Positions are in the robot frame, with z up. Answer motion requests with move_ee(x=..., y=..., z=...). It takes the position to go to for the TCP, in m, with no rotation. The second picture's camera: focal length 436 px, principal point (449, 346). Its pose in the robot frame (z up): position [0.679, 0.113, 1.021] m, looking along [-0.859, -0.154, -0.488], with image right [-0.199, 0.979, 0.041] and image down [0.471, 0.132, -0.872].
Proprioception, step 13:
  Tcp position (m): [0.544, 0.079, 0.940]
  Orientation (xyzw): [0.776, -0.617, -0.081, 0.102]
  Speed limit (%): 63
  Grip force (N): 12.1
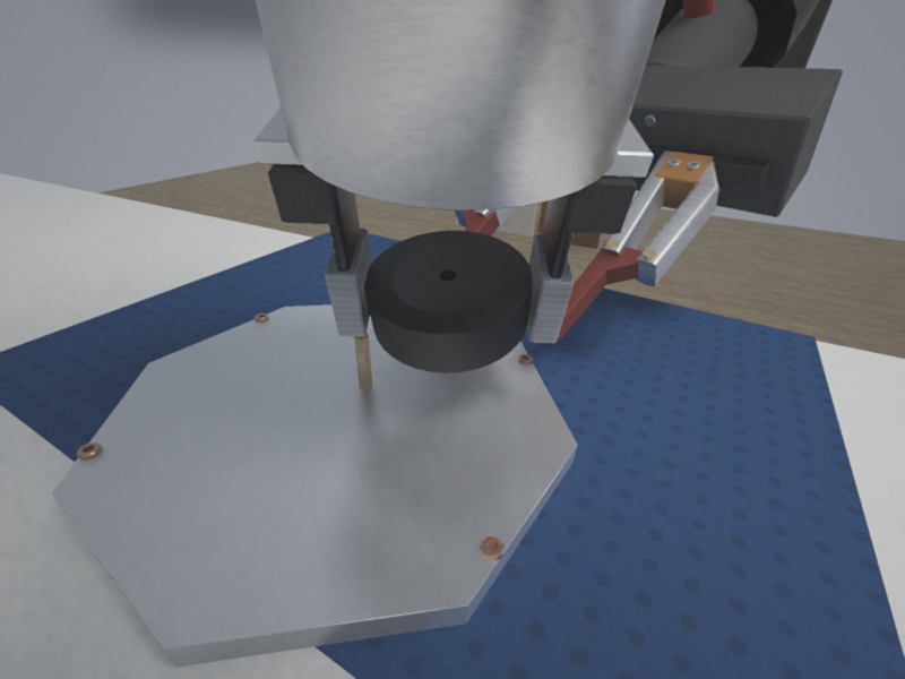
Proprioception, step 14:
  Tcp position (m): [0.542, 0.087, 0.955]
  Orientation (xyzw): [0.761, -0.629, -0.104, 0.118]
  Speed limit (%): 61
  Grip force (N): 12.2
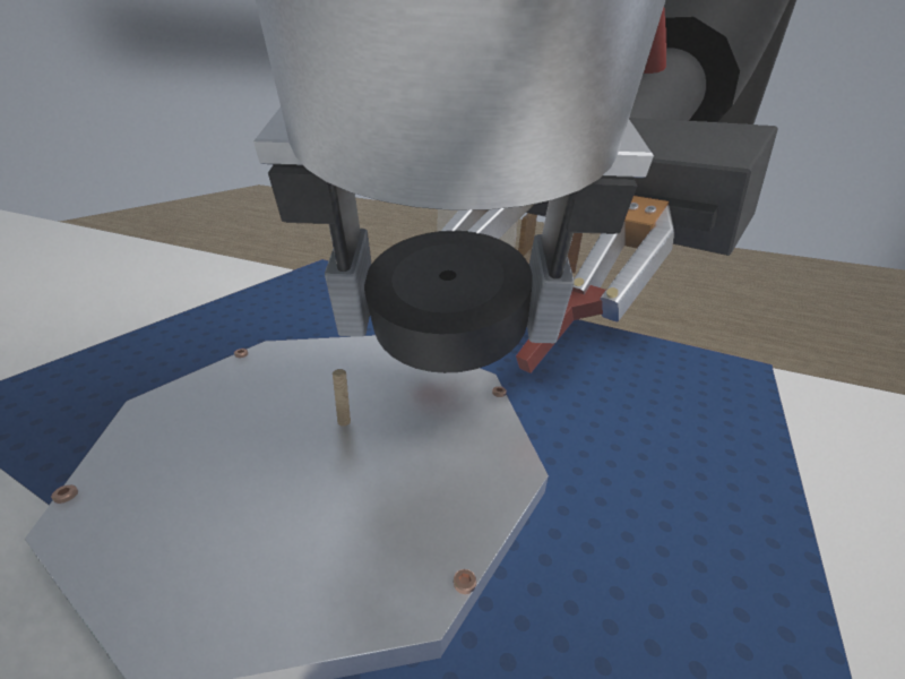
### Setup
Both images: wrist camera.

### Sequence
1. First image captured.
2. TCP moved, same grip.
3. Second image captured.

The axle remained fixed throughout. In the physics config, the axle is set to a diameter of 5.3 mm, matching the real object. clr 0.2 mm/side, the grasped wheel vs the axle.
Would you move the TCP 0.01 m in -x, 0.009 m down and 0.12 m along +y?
move_ee(x=0.532, y=0.207, z=0.946)

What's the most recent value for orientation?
[0.761, -0.629, -0.104, 0.118]
